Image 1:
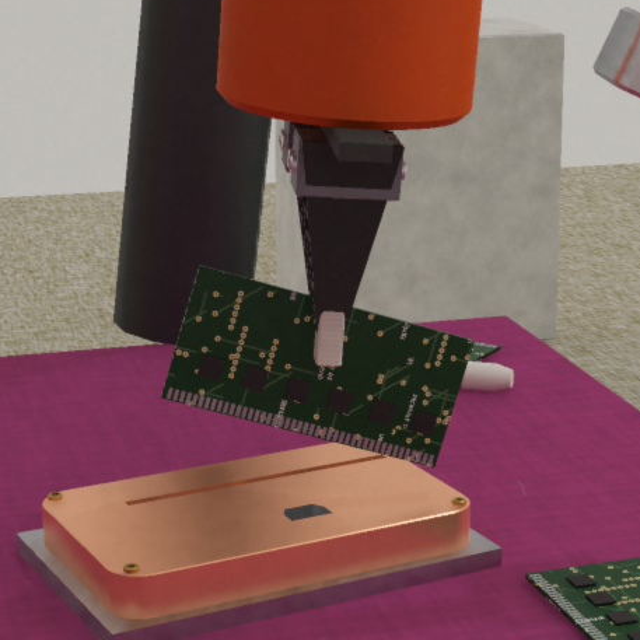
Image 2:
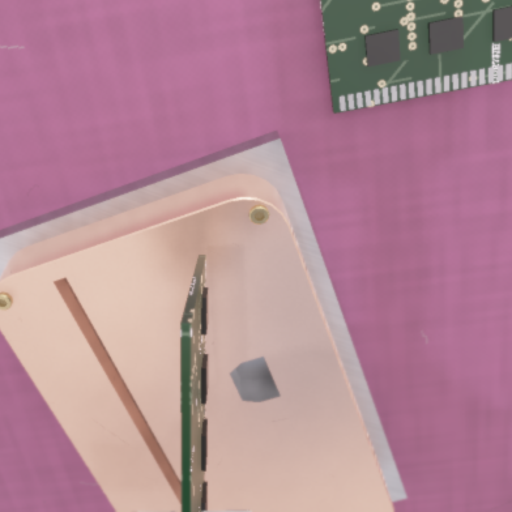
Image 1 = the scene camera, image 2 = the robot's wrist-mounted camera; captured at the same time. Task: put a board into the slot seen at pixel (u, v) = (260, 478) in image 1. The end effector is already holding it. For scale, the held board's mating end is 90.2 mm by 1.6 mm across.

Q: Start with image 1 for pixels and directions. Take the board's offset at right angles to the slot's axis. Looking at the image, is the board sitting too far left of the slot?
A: No
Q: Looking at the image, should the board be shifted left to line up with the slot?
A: Yes
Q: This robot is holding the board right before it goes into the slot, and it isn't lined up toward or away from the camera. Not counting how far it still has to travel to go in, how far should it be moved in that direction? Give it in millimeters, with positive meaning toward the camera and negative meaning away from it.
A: -16.3 mm
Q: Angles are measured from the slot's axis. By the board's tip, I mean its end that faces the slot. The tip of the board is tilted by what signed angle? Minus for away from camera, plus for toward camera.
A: +5°
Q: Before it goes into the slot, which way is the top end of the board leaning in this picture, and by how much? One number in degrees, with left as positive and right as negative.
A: -17°
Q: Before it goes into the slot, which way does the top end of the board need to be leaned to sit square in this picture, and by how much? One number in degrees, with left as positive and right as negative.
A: 17°
